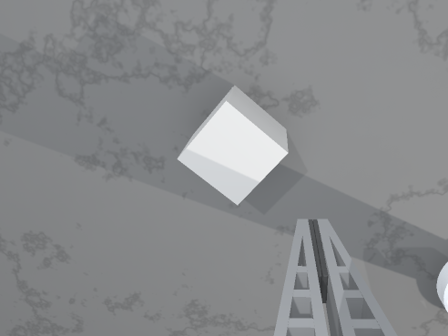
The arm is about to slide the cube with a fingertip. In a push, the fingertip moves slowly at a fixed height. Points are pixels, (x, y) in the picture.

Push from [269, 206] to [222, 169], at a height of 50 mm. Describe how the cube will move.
It slides, and turns clockwise by about 30° (seen from above).
